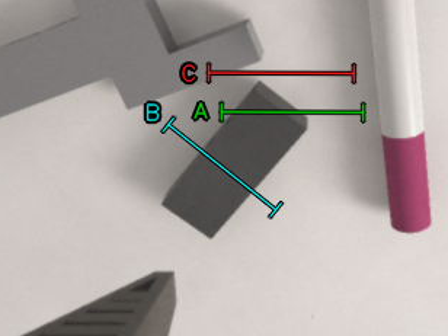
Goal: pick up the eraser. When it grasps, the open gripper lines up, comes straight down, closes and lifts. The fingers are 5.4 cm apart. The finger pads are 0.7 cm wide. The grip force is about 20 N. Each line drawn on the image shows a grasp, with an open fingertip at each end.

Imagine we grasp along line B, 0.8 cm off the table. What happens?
It's held firmly, and lifts cleanly.
